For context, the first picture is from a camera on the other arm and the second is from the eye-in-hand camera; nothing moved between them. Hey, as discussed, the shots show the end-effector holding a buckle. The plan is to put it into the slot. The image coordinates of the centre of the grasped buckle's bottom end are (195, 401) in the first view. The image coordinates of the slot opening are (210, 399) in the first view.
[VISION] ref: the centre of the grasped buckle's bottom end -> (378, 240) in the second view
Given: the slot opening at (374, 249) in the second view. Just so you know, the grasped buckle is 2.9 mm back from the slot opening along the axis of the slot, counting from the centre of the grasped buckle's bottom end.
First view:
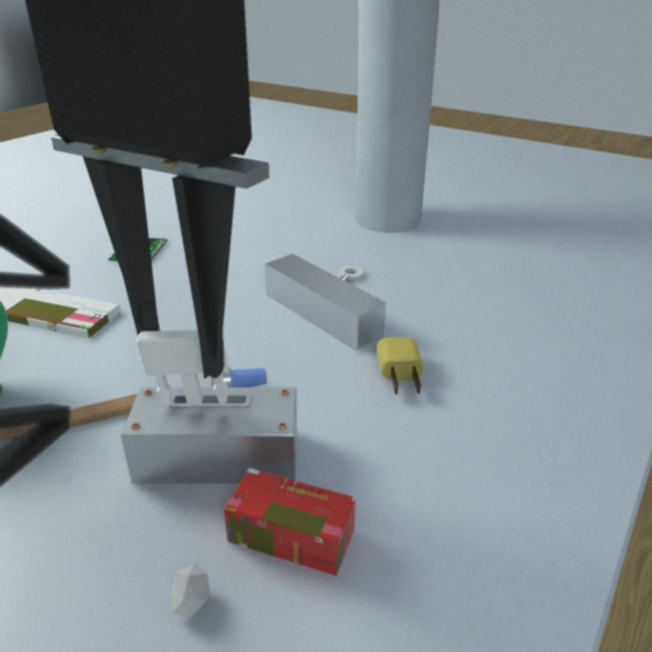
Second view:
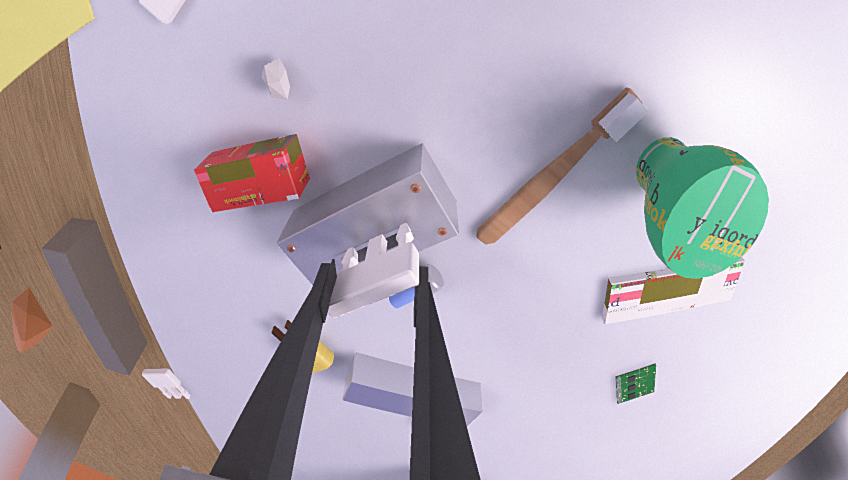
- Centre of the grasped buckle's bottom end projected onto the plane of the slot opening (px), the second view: (379, 236)
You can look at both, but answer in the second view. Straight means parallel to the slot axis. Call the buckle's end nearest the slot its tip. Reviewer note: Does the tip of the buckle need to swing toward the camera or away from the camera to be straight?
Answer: The tip needs to swing 5° toward the camera.
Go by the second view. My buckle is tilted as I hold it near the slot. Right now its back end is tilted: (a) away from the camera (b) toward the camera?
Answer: b
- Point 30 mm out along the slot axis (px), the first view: (203, 347)
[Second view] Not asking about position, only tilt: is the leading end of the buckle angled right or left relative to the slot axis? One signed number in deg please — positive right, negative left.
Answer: -1
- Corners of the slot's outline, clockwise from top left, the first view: (175, 395), (246, 395), (245, 403), (172, 403)
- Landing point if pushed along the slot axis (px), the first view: (196, 406)
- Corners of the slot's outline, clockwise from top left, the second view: (339, 258), (404, 229), (410, 239), (346, 267)
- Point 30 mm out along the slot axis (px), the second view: (365, 294)
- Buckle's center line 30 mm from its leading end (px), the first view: (183, 351)
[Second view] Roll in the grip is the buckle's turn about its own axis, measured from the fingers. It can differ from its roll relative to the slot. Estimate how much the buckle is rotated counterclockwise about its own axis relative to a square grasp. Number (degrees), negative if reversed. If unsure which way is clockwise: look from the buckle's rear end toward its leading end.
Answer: +28
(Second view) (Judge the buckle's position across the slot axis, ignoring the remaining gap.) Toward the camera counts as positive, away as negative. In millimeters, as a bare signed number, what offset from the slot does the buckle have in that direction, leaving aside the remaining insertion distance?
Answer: 7.7
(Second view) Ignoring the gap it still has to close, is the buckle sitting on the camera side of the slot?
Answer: Yes
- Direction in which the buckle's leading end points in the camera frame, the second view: [-0.01, -0.51, 0.86]
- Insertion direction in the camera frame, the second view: [0.02, -0.58, 0.81]
